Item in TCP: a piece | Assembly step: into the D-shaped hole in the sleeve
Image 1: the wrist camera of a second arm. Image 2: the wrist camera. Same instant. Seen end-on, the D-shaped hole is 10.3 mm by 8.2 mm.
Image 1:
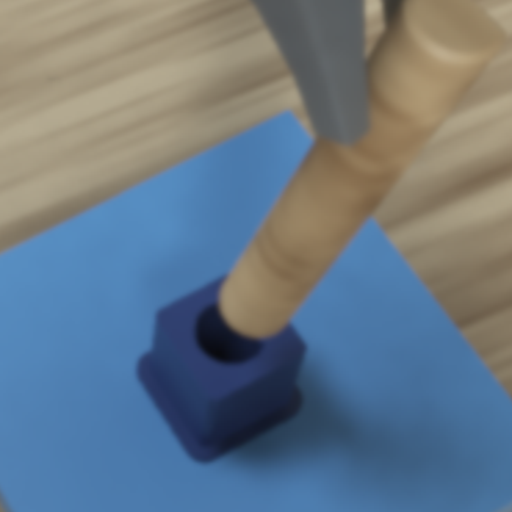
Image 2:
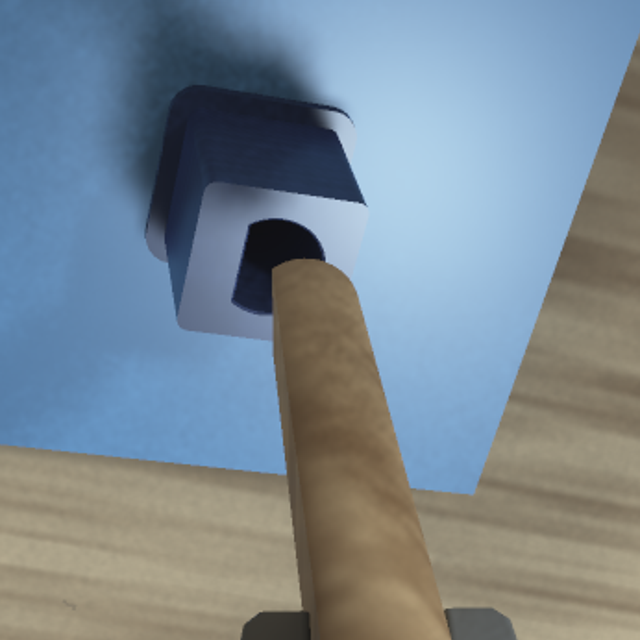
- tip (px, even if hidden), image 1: (254, 305)
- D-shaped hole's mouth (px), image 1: (230, 331)
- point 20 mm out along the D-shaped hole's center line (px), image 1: (245, 264)
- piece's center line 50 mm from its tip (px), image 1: (390, 110)
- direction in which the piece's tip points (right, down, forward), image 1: [-0.12, 0.34, 0.93]
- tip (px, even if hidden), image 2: (303, 309)
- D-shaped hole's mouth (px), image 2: (271, 267)
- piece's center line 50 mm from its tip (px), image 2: (355, 605)
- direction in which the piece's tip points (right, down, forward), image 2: [-0.05, -0.44, 0.90]
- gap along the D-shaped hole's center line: 15 mm
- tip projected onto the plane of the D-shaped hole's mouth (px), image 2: (282, 235)
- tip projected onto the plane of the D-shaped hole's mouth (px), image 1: (242, 351)

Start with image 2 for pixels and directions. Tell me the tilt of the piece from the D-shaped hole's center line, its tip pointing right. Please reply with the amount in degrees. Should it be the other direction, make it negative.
+2.5

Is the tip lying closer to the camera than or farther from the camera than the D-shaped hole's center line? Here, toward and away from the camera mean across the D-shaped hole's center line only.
closer

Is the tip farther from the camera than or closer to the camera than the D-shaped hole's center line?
closer

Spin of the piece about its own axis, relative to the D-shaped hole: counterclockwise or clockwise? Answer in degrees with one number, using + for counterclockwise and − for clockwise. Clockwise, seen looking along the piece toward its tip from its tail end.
+12.5

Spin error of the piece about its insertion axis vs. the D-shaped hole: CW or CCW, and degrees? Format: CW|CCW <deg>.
CCW 12.5

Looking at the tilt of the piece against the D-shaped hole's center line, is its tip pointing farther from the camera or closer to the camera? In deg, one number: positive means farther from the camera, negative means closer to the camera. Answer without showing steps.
+9.8

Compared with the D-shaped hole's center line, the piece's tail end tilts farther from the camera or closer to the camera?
closer
